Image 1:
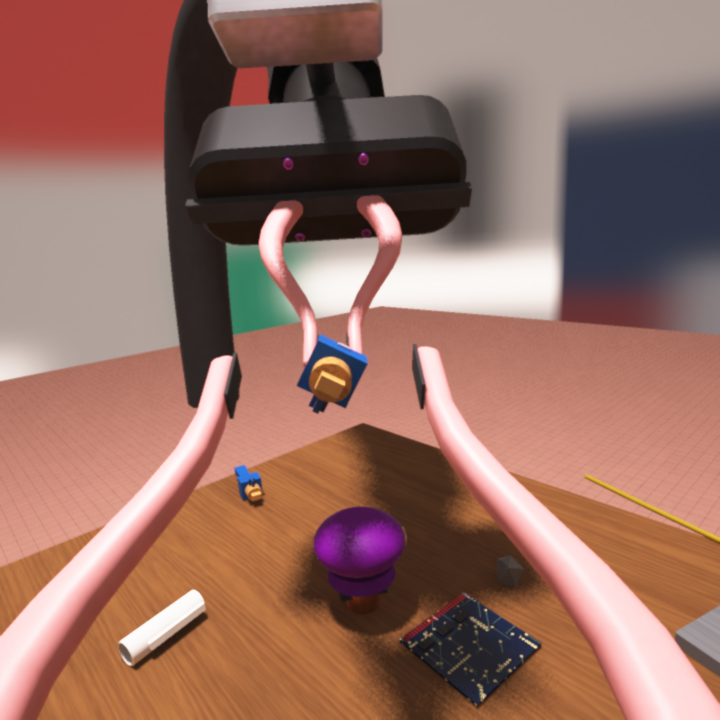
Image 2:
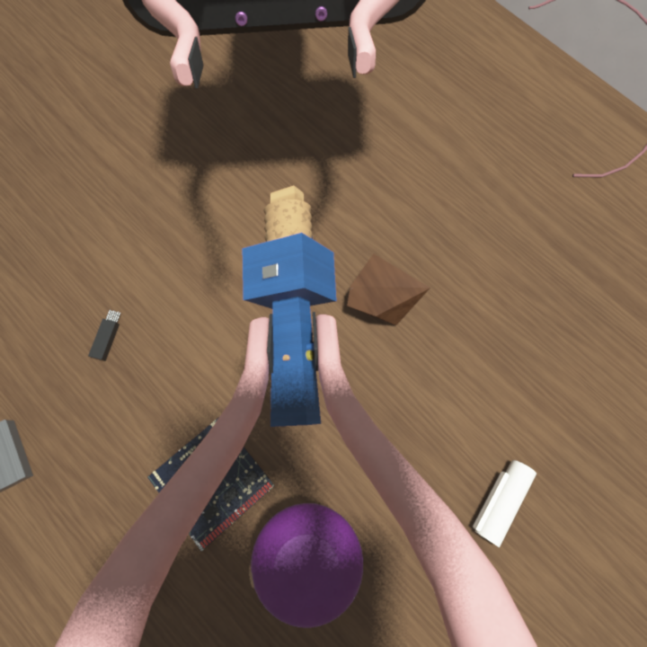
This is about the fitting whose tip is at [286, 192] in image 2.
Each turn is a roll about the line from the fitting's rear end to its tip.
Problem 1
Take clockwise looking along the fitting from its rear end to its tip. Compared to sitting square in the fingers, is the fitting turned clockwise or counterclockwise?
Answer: counterclockwise
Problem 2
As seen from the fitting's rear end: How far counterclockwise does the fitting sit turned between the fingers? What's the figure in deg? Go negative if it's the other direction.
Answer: +29.3
